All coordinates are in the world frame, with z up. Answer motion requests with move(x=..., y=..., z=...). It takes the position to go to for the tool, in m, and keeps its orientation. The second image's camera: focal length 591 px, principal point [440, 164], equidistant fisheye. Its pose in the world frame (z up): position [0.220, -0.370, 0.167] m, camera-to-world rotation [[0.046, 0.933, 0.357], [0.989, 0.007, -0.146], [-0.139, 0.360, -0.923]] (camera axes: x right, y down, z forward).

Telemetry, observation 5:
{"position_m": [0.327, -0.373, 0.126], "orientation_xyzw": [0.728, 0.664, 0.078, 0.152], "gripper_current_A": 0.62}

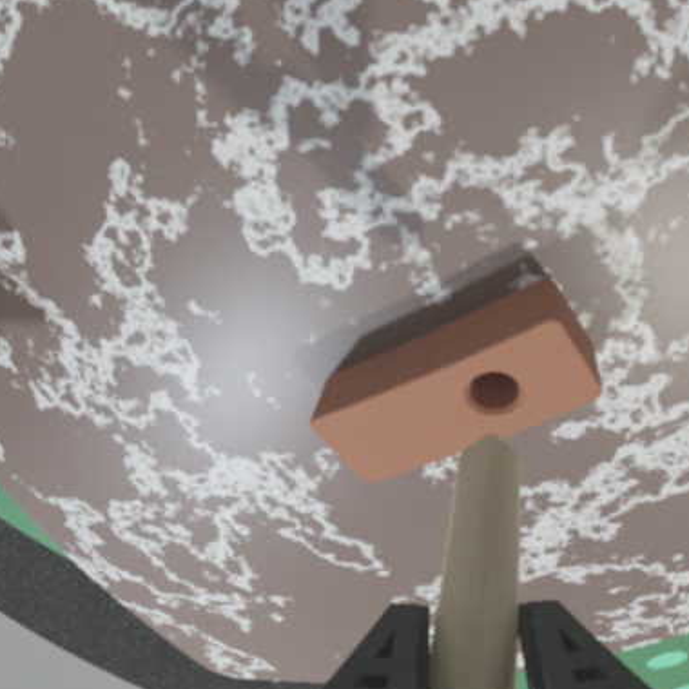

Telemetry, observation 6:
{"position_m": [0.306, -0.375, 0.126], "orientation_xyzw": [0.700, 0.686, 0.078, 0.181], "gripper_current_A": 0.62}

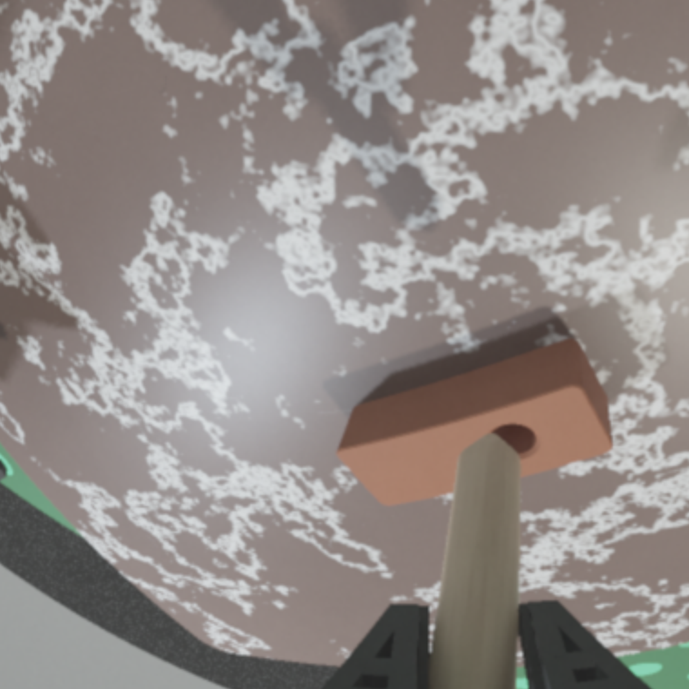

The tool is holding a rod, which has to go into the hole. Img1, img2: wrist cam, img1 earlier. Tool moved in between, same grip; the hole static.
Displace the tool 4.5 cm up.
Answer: move(x=0.306, y=-0.375, z=0.171)
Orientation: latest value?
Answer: [0.700, 0.686, 0.078, 0.181]
